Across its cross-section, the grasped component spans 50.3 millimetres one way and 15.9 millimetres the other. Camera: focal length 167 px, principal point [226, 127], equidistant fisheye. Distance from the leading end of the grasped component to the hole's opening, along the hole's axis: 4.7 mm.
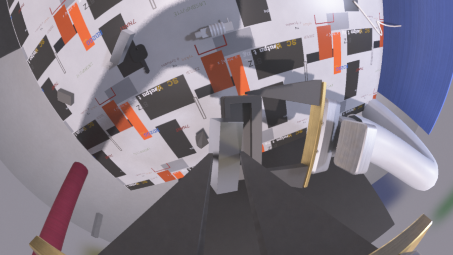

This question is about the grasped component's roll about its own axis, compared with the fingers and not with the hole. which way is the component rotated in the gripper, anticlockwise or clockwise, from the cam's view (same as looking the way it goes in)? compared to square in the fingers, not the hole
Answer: clockwise

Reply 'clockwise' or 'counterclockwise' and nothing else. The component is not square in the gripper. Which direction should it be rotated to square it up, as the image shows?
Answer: counterclockwise

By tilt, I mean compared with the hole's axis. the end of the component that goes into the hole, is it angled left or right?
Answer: left

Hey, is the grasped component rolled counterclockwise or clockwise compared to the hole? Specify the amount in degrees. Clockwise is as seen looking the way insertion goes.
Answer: 7° clockwise

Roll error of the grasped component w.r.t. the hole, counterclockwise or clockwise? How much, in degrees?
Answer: 7° clockwise

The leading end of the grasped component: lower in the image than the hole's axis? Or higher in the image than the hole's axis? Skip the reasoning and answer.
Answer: lower

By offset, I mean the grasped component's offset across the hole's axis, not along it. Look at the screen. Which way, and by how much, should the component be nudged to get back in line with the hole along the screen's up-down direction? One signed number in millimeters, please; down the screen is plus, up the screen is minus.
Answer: -9.6 mm

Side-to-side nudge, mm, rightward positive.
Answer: 19.8 mm

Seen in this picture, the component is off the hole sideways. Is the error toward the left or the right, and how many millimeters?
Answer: Toward the left, 19.8 mm

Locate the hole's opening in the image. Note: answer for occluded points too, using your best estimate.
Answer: [242, 135]

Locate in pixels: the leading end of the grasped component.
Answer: [218, 150]

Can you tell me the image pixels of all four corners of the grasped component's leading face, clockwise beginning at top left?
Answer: [209, 117], [229, 117], [226, 178], [207, 181]

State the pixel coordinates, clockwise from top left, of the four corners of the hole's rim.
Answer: [229, 103], [251, 102], [252, 163], [232, 166]

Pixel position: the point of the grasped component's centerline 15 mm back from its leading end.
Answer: [226, 157]

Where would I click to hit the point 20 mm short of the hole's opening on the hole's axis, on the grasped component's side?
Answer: [250, 143]

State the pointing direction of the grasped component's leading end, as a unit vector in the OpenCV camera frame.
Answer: [-0.41, -0.18, 0.90]

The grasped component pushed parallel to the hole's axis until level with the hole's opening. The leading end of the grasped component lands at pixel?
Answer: [217, 148]

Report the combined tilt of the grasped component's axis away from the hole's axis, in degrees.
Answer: 13
